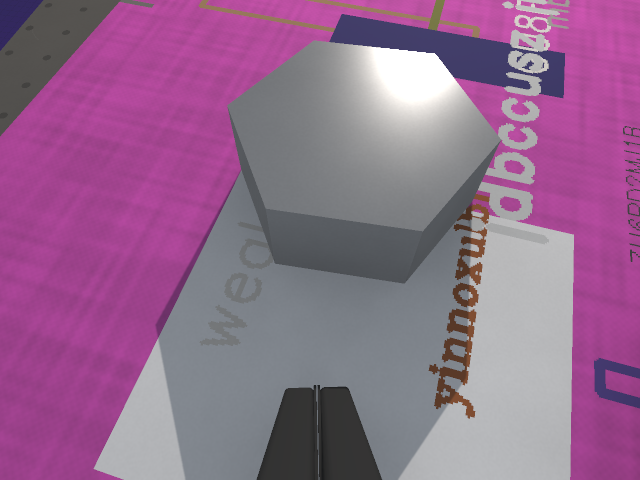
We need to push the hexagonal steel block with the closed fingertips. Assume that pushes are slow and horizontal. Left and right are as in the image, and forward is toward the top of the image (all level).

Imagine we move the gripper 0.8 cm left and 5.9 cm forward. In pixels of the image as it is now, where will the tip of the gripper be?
[291, 203]

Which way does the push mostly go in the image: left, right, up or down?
up

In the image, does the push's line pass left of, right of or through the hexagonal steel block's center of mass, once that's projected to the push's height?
Left of it

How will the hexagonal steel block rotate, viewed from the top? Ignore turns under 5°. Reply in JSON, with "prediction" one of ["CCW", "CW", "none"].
{"prediction": "CW"}
